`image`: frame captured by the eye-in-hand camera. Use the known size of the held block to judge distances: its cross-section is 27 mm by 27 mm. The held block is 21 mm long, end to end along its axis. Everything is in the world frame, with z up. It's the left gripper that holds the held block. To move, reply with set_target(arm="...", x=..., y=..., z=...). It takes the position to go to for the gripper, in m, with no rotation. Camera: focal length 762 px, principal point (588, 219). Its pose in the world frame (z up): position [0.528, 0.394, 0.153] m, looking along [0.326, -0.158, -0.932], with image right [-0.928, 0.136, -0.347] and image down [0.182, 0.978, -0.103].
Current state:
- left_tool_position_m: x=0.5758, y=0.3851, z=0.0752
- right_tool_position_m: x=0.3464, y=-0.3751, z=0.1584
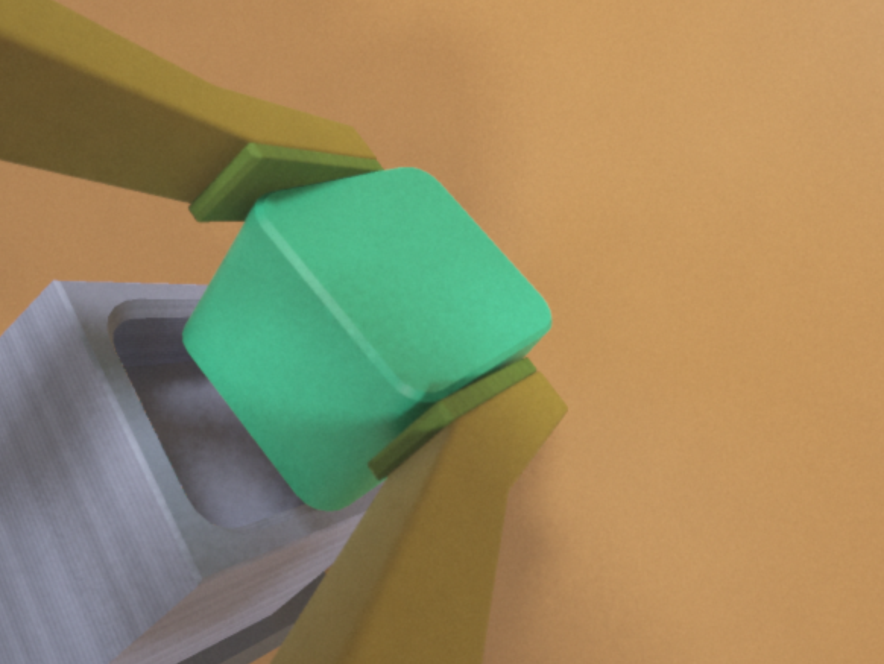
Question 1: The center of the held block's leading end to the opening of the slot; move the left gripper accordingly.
set_target(arm="left", x=0.5878, y=0.3864, z=0.0749)
